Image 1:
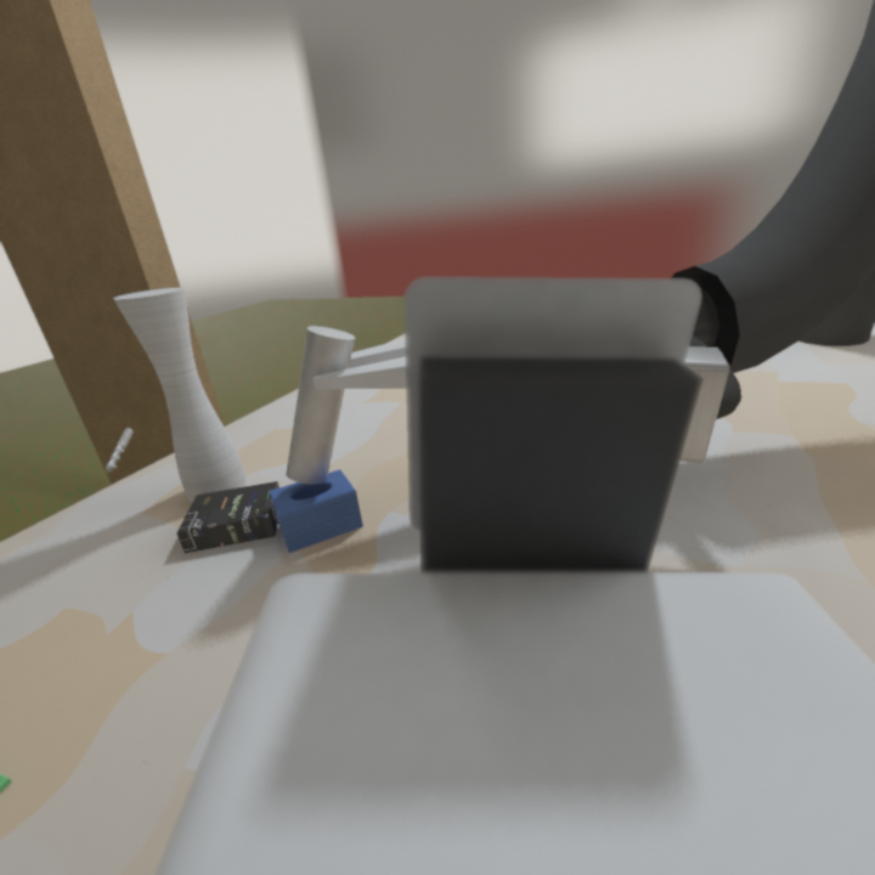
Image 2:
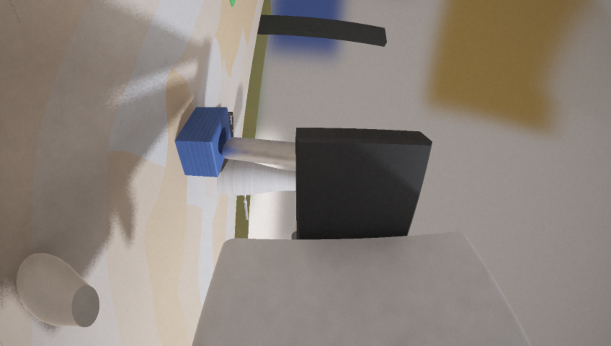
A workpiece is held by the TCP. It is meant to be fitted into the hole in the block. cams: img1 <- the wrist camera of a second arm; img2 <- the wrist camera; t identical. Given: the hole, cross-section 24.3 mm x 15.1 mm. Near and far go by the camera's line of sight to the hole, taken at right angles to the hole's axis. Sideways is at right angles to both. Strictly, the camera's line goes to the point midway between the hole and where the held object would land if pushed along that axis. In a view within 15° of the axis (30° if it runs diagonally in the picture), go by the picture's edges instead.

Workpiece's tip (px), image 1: (306, 476)

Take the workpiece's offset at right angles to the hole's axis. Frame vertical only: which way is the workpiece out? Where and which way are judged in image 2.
Toward the bottom

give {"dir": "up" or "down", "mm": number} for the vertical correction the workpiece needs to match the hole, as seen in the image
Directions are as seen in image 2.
{"dir": "up", "mm": 6}
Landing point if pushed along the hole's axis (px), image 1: (308, 485)
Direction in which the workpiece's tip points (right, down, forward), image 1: [-0.26, 0.86, 0.44]
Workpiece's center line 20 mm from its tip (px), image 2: (254, 150)
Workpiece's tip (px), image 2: (231, 147)
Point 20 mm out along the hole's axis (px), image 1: (303, 460)
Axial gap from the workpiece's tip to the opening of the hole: 6 mm

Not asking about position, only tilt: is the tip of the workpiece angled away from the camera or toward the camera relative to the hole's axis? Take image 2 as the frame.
Away
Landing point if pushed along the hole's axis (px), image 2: (223, 147)

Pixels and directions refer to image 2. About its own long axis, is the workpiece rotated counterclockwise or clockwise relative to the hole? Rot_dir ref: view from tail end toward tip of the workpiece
Clockwise

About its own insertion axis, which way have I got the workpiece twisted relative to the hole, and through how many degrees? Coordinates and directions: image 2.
Clockwise, through 15.6 degrees.
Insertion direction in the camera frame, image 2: [-1.00, -0.06, -0.07]
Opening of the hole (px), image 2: (222, 139)

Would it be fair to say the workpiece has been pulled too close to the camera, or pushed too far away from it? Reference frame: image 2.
pushed
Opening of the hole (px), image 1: (311, 490)
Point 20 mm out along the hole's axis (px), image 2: (249, 140)
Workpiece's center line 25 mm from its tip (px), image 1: (313, 440)

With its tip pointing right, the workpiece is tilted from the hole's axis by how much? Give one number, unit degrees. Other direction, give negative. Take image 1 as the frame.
-19.0
